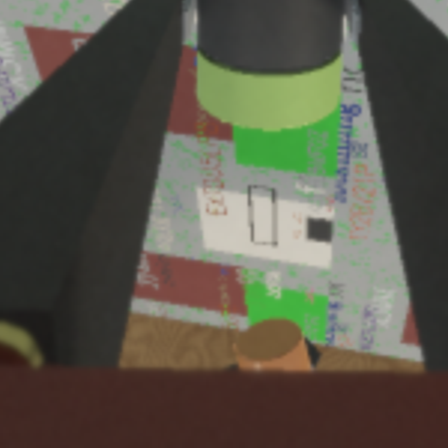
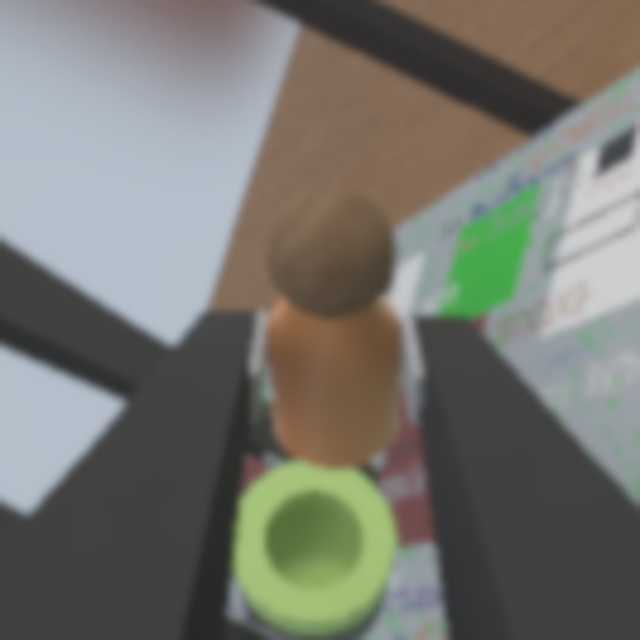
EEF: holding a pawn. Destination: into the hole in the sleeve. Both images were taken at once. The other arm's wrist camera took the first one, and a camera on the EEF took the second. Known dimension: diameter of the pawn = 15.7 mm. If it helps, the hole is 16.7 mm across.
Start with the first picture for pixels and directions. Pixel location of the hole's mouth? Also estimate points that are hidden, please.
(268, 95)
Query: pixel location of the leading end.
(268, 337)
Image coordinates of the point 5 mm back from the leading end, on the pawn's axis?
(272, 356)
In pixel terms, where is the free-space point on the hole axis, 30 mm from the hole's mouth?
(265, 224)
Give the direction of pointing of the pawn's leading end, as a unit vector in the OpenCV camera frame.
[-0.22, -0.95, -0.21]
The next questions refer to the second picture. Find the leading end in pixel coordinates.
(336, 418)
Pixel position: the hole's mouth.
(313, 539)
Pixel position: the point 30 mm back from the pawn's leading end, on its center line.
(331, 255)
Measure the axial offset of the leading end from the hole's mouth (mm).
62.2 mm
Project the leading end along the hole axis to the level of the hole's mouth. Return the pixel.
(330, 539)
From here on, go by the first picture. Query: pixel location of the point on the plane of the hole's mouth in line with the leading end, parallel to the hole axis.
(274, 89)
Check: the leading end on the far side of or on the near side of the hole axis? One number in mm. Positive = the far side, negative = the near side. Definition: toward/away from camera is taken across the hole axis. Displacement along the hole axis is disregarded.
2.5
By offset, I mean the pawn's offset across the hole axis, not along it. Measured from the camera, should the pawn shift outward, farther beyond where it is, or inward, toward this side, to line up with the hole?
Inward
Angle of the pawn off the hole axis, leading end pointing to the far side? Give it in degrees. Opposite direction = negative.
9
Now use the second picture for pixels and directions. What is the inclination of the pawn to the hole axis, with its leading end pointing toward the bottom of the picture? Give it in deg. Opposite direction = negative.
16
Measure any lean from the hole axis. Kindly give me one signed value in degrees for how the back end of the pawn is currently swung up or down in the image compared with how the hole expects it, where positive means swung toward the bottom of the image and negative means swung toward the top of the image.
-16°
